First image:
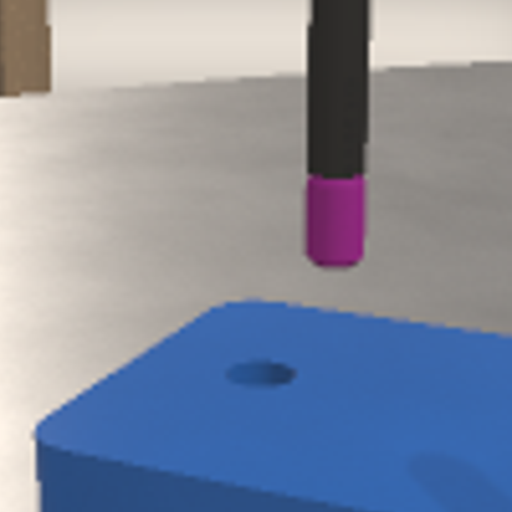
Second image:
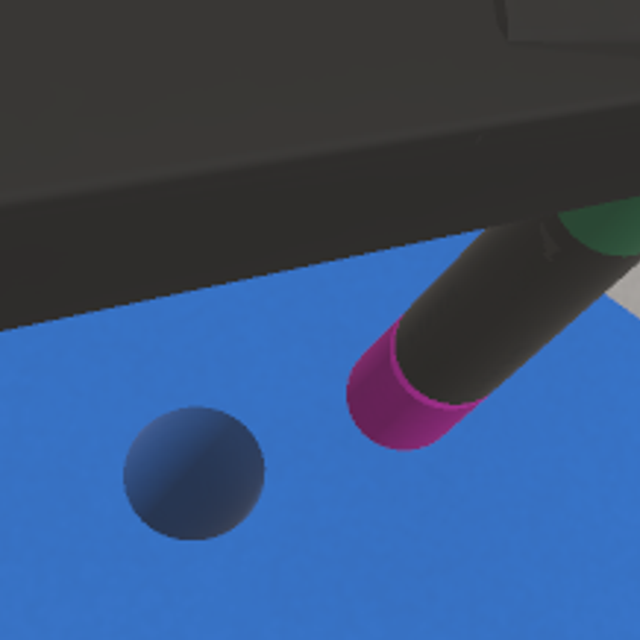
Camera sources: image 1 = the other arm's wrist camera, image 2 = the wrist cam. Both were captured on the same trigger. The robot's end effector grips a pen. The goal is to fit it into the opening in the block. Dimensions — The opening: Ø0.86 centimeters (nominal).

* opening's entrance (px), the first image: x=260, y=374
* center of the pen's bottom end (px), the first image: x=334, y=262
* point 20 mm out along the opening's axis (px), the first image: x=261, y=211
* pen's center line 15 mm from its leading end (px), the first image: x=337, y=138
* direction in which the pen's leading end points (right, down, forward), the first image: [-0.02, 0.95, 0.31]
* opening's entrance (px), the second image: x=195, y=473
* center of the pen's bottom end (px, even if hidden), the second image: x=399, y=398
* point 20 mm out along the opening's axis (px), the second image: x=277, y=383
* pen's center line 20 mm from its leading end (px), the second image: x=503, y=299
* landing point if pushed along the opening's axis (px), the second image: x=340, y=454
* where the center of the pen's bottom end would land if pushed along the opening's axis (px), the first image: x=332, y=365
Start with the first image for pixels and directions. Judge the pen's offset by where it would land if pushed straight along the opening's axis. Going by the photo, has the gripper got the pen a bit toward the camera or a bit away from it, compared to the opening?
A bit away from the camera, 3.1 mm.
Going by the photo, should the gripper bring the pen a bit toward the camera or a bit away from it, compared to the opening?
A bit toward the camera, 3.1 mm.
